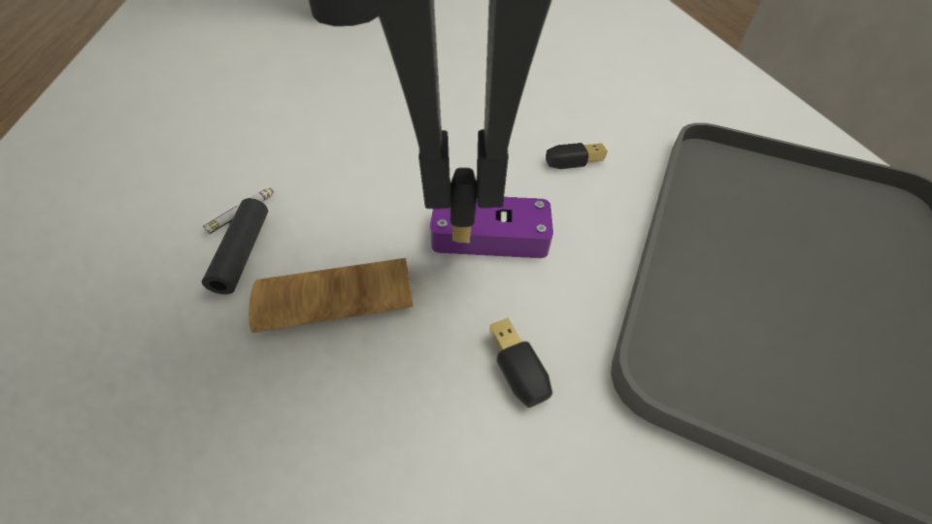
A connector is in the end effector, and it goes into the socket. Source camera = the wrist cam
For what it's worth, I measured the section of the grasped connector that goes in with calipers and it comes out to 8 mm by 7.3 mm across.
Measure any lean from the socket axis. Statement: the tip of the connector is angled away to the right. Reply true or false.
false
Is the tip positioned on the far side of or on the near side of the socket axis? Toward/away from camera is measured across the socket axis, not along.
Near side
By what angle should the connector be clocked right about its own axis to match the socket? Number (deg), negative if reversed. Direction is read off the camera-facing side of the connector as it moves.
-5
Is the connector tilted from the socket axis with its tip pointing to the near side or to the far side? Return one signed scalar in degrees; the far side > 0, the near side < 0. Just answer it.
0
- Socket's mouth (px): (503, 215)
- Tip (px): (460, 236)
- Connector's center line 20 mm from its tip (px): (463, 201)
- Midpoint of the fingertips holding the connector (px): (463, 194)
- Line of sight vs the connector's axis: 43°
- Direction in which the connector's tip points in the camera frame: [-0.06, 0.62, 0.78]
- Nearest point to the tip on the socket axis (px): (504, 212)
